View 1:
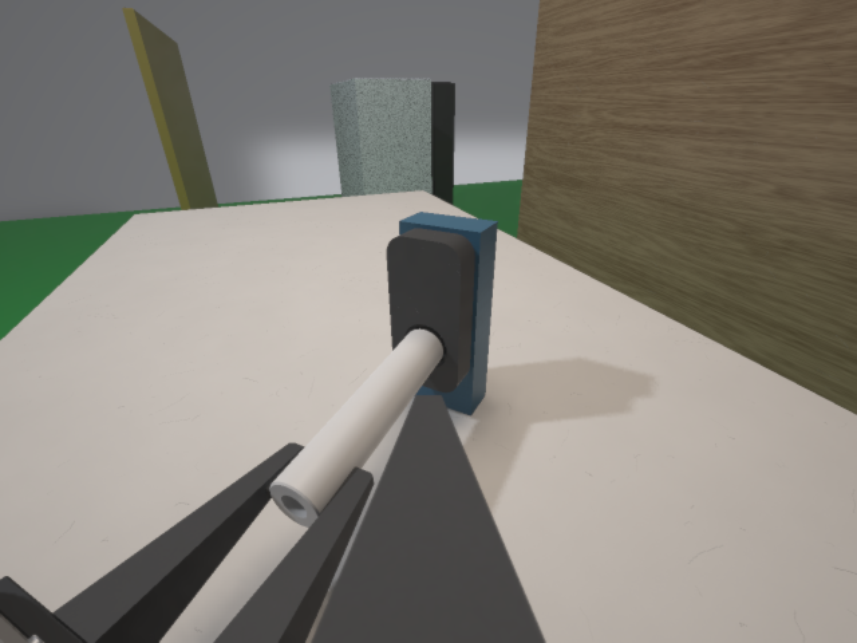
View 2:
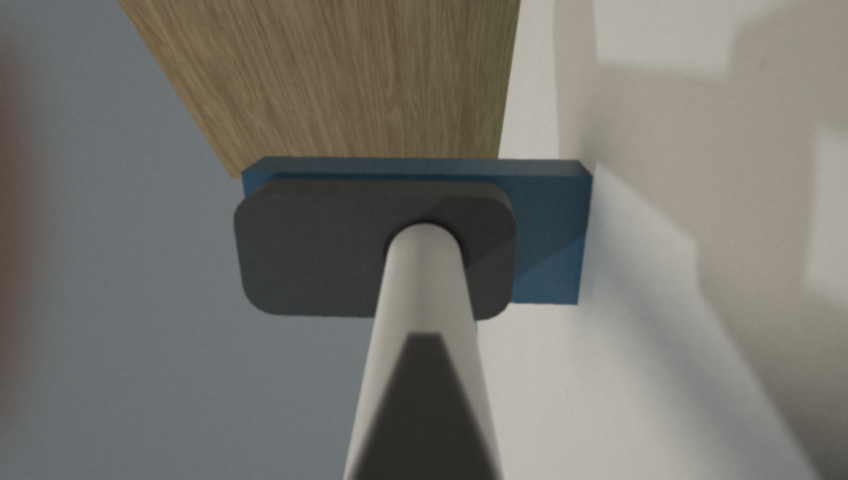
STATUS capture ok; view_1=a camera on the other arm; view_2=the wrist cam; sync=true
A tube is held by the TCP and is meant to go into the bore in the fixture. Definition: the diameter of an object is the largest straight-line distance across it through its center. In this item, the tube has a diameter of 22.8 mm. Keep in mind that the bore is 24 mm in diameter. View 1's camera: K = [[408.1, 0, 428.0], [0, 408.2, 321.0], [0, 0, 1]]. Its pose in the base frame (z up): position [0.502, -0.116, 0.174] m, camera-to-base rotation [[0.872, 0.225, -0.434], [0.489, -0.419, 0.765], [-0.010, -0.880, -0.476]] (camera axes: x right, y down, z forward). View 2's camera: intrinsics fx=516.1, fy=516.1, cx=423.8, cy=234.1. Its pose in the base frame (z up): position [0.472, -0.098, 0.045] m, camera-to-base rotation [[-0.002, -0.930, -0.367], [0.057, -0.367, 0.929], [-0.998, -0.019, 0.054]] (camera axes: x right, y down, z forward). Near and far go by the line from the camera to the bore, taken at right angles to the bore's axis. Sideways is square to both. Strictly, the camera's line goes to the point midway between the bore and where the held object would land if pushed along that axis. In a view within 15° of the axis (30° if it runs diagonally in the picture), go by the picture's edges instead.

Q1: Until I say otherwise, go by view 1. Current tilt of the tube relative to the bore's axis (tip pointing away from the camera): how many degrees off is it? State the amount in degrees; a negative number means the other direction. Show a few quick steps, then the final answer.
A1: If it were straight, the tube would be seen about 43° from end-on
It's seen about 43° from end-on
Its rear end leans 43 - 43 = 0°
Answer: 0

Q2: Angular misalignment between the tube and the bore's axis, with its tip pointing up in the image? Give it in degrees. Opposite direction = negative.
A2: 5

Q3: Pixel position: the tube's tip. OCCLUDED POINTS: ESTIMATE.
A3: (424, 346)

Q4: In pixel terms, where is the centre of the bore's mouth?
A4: (425, 346)

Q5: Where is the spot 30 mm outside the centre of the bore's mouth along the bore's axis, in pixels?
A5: (395, 374)

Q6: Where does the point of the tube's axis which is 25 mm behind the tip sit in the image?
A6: (402, 373)

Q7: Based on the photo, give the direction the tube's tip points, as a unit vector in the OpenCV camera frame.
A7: [0.43, -0.48, 0.77]

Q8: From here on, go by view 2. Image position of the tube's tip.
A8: (424, 258)

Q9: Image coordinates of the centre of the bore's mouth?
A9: (425, 257)

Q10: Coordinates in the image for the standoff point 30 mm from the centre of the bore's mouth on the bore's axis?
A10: (419, 304)

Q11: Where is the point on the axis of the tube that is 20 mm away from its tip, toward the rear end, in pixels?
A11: (424, 283)

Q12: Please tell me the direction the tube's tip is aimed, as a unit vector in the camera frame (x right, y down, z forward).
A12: [0.00, -0.30, 0.95]

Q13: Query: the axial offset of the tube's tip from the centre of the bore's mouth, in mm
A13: 1.1

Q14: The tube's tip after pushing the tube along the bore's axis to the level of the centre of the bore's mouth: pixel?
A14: (424, 257)

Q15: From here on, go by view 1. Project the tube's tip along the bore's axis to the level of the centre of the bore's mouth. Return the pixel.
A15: (425, 346)
